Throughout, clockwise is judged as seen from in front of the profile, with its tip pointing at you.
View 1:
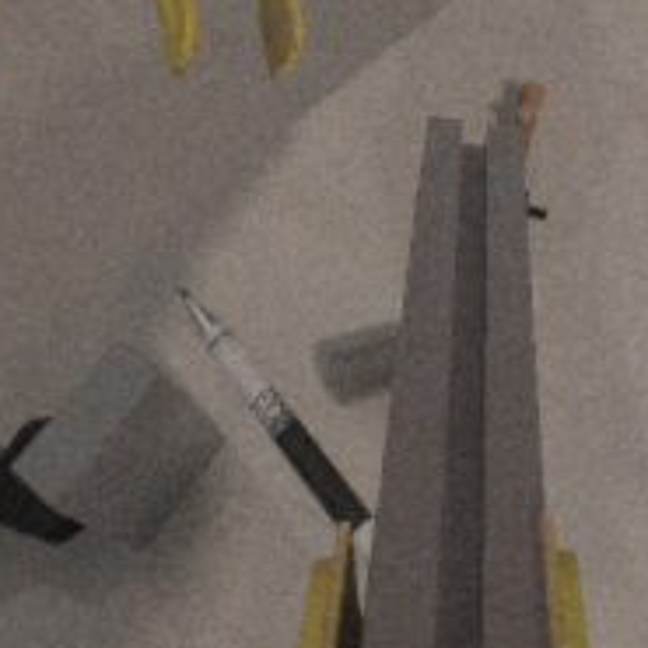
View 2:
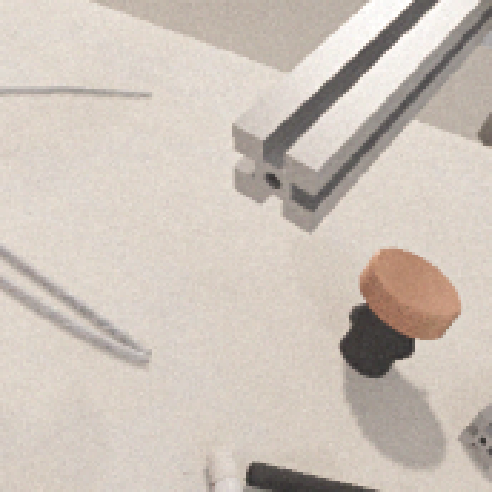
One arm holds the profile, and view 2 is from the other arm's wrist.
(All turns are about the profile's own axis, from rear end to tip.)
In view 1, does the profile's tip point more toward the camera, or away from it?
away
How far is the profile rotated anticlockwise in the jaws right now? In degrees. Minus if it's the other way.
11
